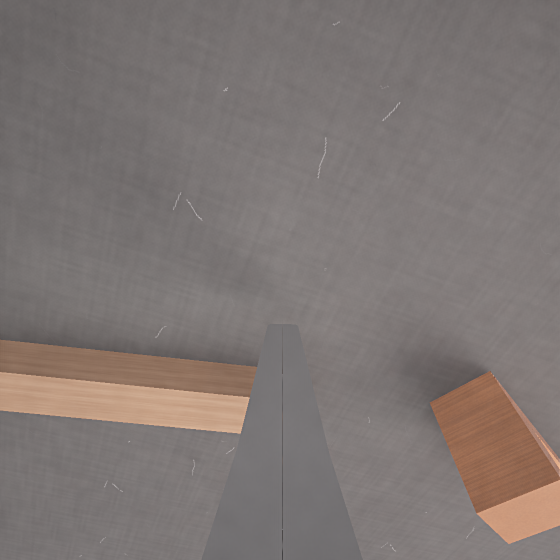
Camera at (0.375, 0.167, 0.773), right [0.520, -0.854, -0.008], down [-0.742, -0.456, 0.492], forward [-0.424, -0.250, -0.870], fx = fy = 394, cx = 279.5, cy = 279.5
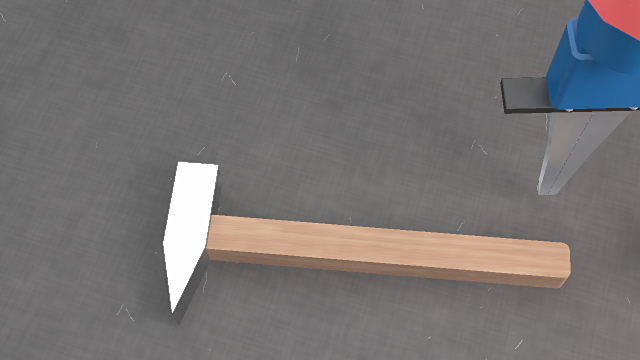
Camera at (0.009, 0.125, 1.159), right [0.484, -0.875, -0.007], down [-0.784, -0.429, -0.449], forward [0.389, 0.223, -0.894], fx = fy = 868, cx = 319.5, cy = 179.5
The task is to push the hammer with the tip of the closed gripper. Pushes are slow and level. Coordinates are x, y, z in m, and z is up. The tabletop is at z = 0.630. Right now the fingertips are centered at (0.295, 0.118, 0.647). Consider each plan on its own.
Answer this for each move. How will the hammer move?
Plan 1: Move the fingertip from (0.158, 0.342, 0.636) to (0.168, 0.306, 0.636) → It slides along with almost no turn.
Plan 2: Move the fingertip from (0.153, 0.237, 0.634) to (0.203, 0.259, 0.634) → It slides, and turns counterclockwise by about 30° (seen from above).
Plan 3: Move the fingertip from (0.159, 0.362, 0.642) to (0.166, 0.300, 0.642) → It slides along with almost no turn.
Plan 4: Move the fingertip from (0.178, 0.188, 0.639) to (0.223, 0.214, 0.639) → It slides, and turns counterclockwise by about 20° (seen from above).
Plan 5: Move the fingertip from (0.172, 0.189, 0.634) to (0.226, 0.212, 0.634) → It slides, and turns counterclockwise by about 20° (seen from above).
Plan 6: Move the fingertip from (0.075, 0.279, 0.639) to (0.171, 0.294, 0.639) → It slides along with almost no turn.
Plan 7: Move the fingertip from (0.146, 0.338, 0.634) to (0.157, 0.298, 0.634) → It slides, and turns counterclockwise by about 10° (seen from above).
